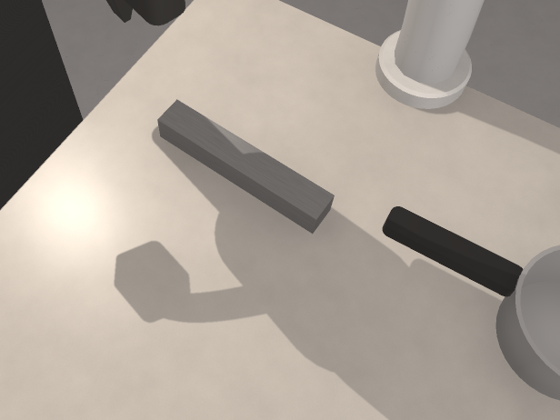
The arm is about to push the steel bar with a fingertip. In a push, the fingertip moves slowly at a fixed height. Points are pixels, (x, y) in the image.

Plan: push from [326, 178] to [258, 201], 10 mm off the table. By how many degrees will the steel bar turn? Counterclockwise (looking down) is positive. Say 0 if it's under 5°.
-27

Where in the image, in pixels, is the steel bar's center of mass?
[242, 164]

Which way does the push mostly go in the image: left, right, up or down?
left
